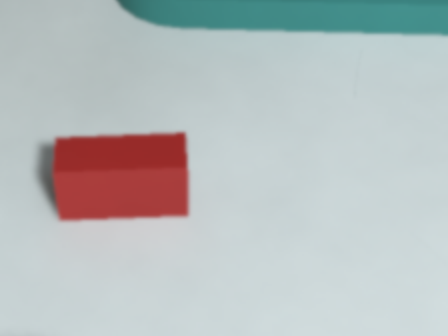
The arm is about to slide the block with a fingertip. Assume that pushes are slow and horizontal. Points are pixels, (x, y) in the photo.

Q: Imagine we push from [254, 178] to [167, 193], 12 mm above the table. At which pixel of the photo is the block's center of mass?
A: [122, 176]

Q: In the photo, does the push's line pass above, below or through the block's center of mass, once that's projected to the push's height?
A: Below it

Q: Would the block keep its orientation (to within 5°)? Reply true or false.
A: false
